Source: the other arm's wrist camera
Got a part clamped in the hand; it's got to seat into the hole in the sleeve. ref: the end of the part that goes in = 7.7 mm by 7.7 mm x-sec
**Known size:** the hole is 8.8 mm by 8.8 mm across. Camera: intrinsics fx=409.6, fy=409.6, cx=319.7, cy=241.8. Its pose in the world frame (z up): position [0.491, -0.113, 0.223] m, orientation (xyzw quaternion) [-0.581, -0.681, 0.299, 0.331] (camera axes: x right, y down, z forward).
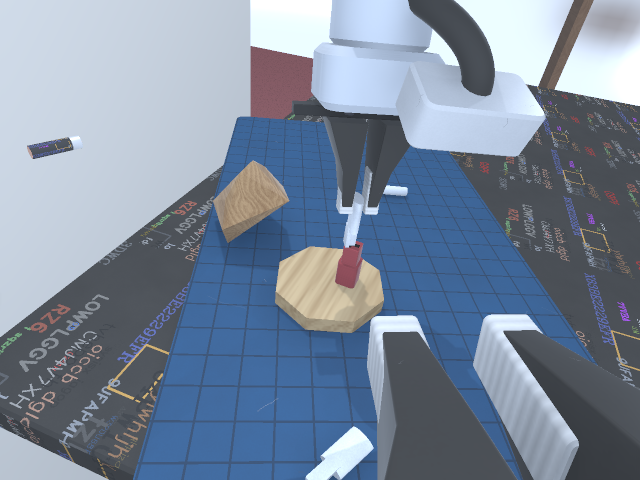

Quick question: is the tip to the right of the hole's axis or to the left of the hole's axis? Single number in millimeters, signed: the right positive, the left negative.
-3.1

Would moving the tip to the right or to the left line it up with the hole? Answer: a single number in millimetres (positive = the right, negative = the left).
3.1

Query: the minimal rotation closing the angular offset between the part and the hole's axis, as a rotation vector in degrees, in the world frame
[0, 0, 0]

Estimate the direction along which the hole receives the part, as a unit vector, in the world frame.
[0.00, 0.00, -1.00]

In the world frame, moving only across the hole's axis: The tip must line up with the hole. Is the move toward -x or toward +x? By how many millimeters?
-x, 0.6 mm

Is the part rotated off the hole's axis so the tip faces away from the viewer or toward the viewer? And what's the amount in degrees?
0°

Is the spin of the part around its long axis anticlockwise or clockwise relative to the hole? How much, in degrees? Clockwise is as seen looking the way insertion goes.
Can't tell exactly from this view: somewhere between 12° anticlockwise and 49° anticlockwise. A closer look or another angle would help.

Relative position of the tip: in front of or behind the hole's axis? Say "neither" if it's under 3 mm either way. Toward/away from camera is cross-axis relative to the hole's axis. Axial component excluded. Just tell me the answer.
neither
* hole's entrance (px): (353,244)
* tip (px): (349,244)
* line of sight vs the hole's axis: 53°
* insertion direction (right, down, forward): [-0.10, 0.79, 0.60]
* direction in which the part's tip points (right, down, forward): [-0.10, 0.79, 0.60]

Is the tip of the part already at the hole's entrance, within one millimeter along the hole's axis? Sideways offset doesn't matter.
yes
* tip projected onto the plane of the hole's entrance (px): (349,244)
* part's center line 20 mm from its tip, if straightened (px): (353,221)
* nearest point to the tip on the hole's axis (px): (353,244)
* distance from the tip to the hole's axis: 3.2 mm
